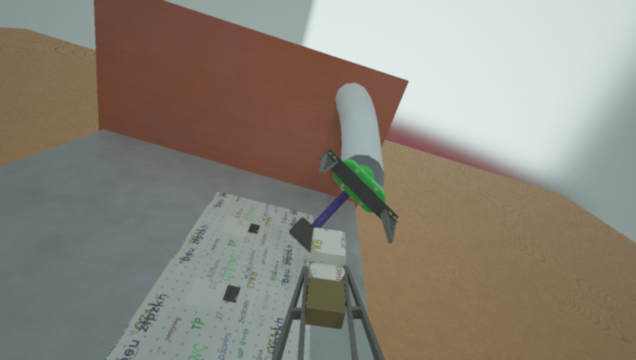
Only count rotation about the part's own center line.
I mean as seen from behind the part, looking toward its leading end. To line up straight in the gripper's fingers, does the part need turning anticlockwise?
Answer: Yes

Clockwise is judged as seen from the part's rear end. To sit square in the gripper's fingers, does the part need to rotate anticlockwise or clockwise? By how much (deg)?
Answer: Anticlockwise, 8.9°

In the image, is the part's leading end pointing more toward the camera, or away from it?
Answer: Away
